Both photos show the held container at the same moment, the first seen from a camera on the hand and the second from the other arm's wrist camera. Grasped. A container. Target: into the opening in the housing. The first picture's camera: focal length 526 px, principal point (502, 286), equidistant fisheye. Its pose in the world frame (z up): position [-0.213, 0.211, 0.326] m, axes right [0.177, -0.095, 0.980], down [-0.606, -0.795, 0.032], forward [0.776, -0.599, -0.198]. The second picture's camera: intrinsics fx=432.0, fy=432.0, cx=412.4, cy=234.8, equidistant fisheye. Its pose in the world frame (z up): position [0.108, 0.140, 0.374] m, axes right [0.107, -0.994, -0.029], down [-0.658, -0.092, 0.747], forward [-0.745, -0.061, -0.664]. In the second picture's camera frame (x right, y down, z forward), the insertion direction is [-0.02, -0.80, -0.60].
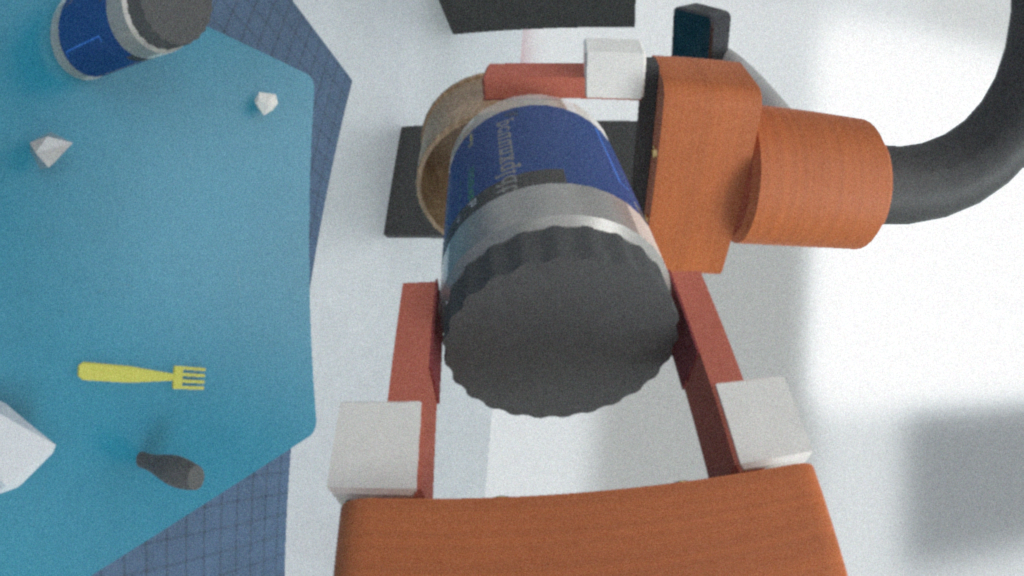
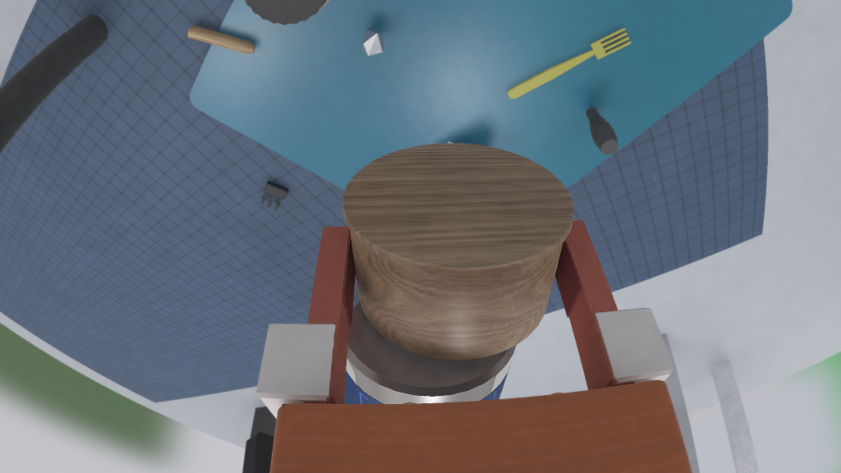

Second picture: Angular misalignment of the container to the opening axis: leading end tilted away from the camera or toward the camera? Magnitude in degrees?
1° away
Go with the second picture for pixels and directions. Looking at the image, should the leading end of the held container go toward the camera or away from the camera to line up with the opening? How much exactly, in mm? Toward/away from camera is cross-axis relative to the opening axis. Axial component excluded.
14.0 mm away
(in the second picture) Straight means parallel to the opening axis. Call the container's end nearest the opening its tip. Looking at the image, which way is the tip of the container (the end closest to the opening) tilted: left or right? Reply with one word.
right
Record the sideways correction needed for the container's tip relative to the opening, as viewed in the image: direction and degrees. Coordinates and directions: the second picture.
Left, 3°
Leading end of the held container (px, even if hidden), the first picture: (531, 168)
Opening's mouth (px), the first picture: (500, 188)
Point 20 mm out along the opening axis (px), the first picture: (502, 216)
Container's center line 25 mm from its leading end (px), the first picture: (537, 201)
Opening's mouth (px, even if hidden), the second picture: (454, 284)
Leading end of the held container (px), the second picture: (428, 315)
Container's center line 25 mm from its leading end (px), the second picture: (425, 358)
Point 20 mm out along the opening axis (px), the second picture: (451, 320)
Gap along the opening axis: 2.5 mm
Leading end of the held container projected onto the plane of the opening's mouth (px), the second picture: (428, 310)
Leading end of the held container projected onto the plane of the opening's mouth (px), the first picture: (531, 165)
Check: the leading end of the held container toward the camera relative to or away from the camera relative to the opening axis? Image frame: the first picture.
Toward
